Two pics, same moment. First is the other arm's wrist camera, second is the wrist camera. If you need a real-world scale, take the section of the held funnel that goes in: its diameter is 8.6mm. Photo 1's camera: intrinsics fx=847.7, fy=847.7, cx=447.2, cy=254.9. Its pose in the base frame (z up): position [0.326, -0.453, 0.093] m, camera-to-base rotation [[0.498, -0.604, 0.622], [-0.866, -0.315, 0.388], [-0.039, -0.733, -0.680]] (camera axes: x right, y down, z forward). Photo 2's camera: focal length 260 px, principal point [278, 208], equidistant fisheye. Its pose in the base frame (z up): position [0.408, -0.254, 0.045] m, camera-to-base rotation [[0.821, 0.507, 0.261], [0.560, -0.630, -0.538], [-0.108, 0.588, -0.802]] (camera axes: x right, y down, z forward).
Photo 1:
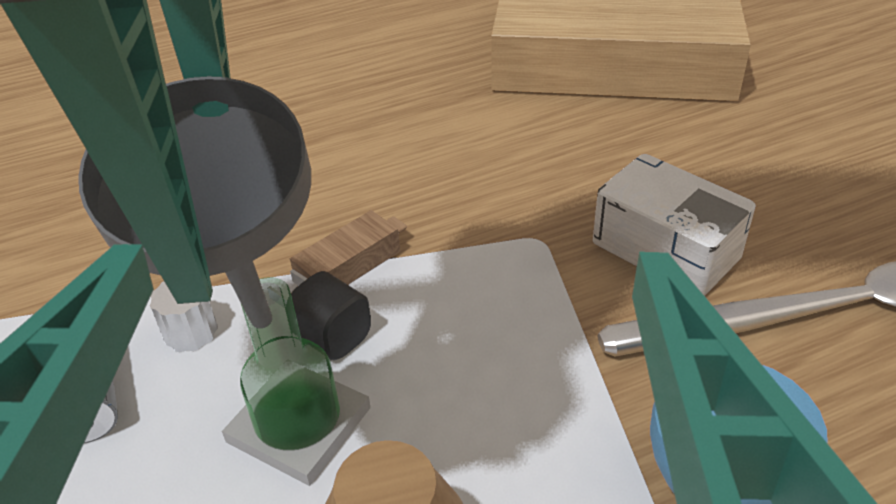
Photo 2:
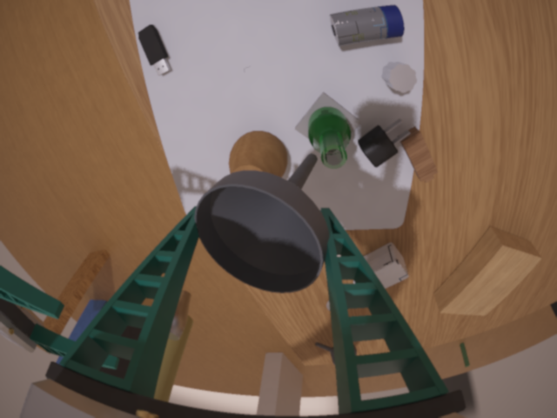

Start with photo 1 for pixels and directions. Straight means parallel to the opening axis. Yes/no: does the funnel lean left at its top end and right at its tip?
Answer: yes

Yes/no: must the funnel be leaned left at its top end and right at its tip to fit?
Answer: no

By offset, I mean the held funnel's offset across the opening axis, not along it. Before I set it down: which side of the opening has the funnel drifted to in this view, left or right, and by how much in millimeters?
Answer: Left, 3.0 millimeters

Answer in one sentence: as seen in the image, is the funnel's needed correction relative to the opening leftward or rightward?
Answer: Its needed correction is rightward.

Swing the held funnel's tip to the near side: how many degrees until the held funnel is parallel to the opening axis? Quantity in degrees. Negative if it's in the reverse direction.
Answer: 15

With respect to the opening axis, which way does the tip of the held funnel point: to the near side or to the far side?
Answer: far side

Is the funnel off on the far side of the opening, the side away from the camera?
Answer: No
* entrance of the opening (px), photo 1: [264, 294]
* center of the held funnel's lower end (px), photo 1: [261, 318]
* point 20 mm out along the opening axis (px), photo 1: [252, 249]
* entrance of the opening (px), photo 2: [334, 157]
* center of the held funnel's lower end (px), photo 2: [312, 158]
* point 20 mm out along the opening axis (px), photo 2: [336, 172]
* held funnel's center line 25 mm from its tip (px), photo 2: [299, 177]
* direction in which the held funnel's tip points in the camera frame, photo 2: [0.37, -0.55, 0.75]
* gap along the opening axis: 2.9 mm
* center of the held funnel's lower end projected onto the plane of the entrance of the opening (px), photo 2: [312, 156]
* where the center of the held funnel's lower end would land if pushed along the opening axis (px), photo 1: [263, 325]
